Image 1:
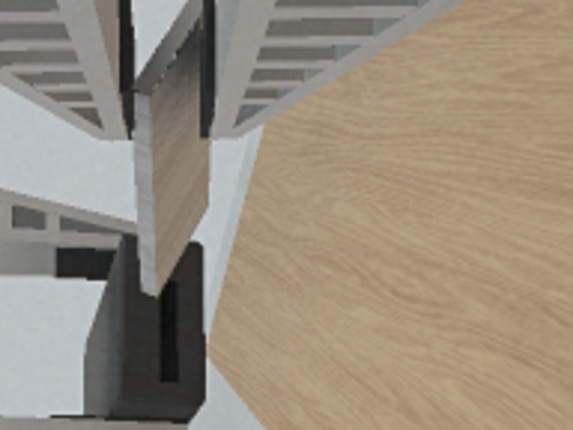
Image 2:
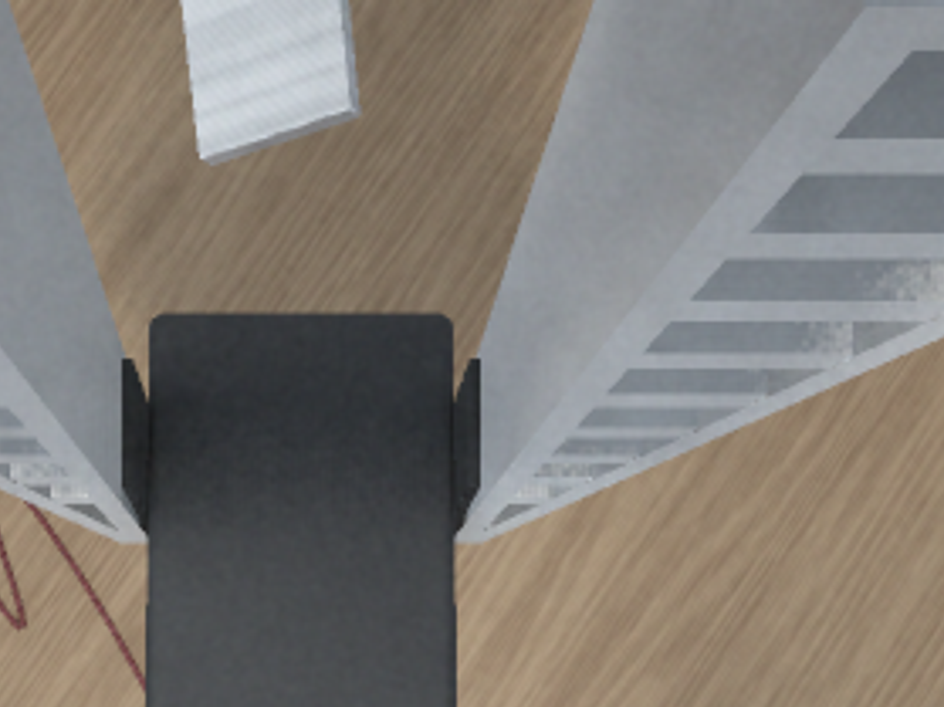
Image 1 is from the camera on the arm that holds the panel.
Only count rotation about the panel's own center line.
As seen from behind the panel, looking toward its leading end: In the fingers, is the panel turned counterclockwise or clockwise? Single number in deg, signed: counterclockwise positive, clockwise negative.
-27.0
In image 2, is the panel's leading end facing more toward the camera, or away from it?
toward
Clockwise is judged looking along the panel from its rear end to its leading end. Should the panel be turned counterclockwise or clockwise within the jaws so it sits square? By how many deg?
27.0° counterclockwise
